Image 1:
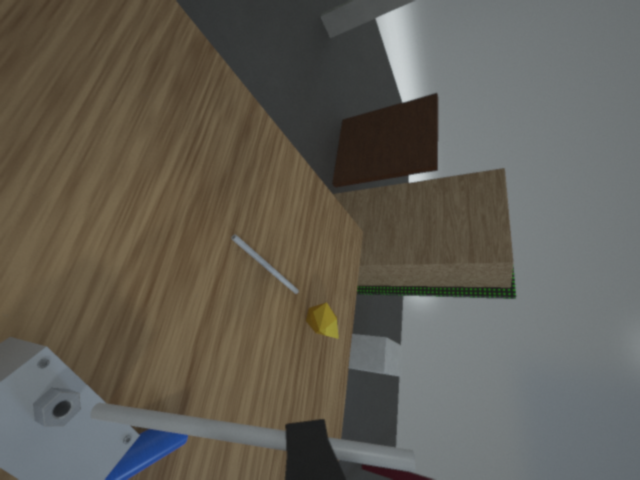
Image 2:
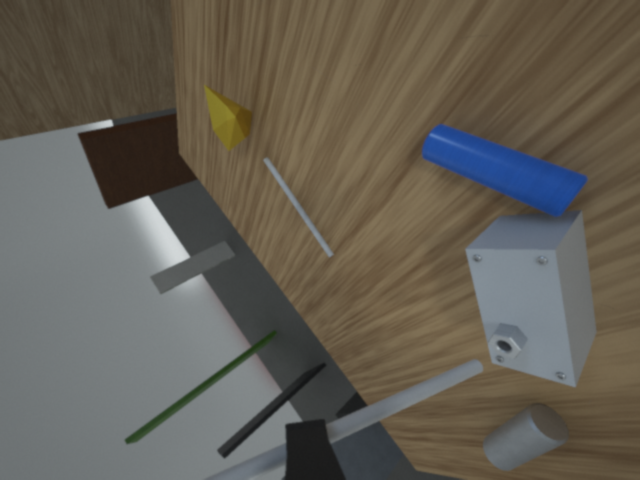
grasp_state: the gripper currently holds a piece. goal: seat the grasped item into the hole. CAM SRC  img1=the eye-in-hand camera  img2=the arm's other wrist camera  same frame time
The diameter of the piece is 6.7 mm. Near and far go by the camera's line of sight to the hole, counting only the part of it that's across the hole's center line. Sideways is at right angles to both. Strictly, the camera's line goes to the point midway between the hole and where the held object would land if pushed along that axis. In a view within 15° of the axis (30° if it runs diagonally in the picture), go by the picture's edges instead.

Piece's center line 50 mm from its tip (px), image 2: (401, 400)
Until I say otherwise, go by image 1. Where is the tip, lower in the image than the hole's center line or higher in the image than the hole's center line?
Higher
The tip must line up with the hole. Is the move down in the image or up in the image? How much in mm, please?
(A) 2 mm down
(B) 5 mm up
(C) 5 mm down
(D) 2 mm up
C
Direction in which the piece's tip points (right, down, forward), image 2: [0.91, -0.17, 0.39]
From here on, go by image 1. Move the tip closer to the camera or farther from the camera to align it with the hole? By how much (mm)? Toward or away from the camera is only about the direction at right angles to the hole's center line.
Closer, 3 mm
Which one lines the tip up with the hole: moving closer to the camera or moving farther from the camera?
Closer
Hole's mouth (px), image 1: (62, 409)
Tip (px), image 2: (477, 365)
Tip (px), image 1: (96, 410)
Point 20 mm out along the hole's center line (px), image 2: (488, 370)
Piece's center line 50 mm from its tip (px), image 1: (197, 426)
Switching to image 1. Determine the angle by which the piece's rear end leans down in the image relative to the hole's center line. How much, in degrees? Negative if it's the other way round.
-10.2
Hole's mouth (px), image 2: (503, 346)
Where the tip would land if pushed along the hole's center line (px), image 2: (493, 341)
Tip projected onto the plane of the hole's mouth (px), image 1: (75, 401)
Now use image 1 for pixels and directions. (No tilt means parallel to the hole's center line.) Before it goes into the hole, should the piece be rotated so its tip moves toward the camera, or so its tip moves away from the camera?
It should be rotated so its tip moves away from the camera.
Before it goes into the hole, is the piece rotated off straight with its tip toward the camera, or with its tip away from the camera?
It's rotated with its tip toward the camera.
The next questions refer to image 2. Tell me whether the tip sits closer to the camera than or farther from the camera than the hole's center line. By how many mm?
Farther, 1 mm
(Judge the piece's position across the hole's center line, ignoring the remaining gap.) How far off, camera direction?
1 mm too far from the camera.
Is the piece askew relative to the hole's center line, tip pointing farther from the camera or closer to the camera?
Farther
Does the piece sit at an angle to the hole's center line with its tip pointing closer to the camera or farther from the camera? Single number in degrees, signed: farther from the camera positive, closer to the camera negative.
6.7
